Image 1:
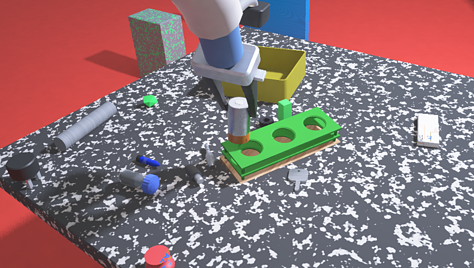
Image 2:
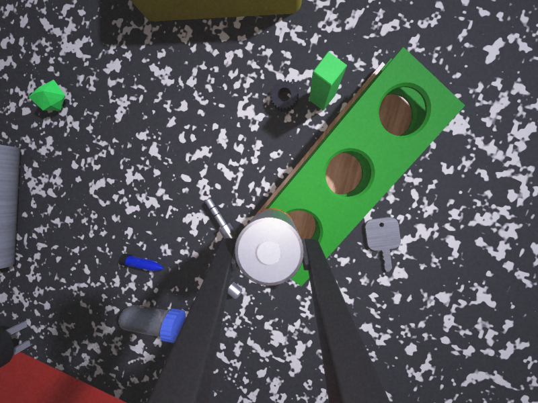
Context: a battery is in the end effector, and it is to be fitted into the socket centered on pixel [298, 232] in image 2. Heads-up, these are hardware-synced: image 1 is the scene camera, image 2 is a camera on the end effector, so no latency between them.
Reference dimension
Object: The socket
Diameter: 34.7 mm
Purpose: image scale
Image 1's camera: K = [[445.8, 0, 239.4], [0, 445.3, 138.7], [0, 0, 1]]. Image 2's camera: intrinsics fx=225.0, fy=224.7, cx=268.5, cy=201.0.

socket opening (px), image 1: (250, 147)
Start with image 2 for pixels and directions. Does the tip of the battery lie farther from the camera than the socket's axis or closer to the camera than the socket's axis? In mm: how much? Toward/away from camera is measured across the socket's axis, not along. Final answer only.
9.1 mm closer
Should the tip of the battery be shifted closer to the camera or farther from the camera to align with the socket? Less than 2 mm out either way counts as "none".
farther
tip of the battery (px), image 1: (238, 137)
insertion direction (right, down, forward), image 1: [-0.01, 0.75, 0.67]
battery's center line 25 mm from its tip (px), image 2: (271, 236)
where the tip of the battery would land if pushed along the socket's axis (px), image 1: (238, 142)
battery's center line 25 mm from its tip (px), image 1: (238, 123)
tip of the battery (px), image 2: (272, 230)
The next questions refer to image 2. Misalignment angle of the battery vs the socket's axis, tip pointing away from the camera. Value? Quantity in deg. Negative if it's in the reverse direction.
6.2
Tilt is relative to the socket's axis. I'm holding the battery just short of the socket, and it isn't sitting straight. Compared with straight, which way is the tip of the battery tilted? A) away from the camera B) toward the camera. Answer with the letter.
A
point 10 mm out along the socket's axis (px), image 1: (250, 142)
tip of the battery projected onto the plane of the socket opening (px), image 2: (272, 227)
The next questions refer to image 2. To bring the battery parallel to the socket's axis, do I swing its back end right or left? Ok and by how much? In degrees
0.7 degrees right
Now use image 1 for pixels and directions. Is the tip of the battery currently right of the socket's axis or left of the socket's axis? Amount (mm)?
17.7 mm left
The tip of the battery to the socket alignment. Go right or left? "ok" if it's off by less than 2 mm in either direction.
right
